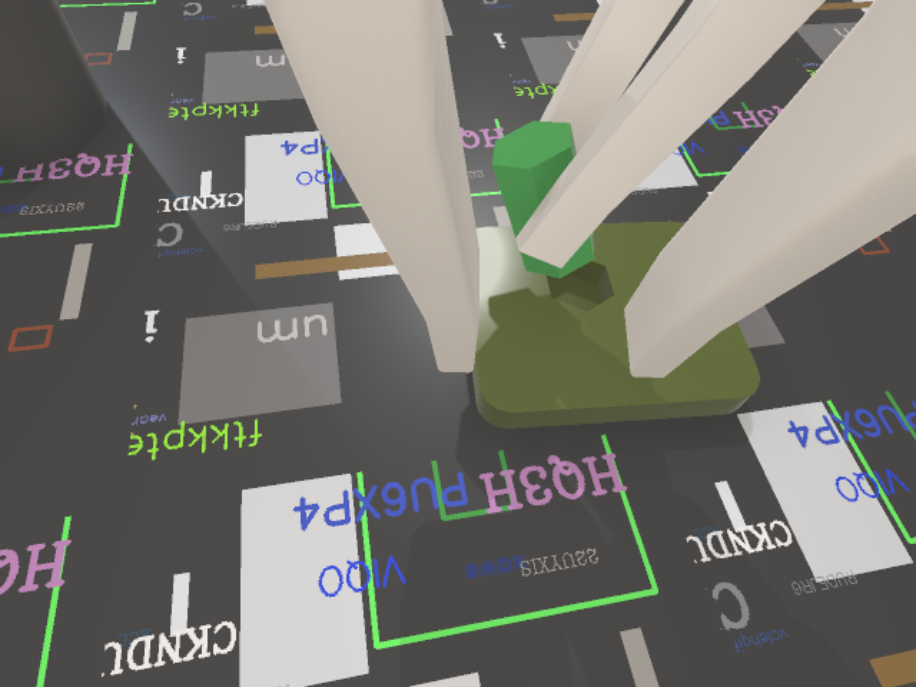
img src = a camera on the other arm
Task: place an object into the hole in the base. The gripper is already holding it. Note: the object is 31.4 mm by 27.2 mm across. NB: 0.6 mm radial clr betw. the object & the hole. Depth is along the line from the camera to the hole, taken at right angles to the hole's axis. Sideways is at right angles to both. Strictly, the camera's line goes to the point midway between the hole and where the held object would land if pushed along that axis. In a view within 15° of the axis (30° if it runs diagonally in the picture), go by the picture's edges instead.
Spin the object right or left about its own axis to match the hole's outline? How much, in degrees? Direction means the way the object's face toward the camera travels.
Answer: 11 degrees right
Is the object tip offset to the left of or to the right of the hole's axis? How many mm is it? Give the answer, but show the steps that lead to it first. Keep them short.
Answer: Tip at (559, 252), hole at (579, 281)
Gap along the axis ≈ 23.8 mm
Pushed straight in, it lands at (548, 288)
Its miss has a component of 26.8 px left
Scale that way ≈ 2.29 px/mm
Offset = 26.8 / 2.29 = 11.7 mm
Answer: 11.7 mm left
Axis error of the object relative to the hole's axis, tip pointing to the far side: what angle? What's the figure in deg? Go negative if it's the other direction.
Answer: -2
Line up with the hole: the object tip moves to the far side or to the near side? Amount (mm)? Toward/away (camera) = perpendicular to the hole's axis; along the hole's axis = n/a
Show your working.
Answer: Tip at (559, 252), hole at (579, 281)
Gap along the axis ≈ 23.8 mm
Pushed straight in, it lands at (548, 288)
Its miss has a component of 15.6 px to the near side
Scale that way ≈ 1.74 px/mm
Offset = 15.6 / 1.74 = 9.0 mm
Answer: 9.0 mm to the far side
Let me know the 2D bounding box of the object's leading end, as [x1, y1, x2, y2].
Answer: [526, 228, 594, 277]
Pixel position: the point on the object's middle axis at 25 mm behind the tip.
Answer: (546, 202)
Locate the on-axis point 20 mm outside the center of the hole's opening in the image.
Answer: (590, 251)
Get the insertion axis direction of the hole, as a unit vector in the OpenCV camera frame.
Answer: [-0.06, 0.55, 0.84]
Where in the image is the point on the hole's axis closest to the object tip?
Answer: (592, 245)
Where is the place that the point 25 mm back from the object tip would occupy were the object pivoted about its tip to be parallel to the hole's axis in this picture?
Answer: (573, 207)
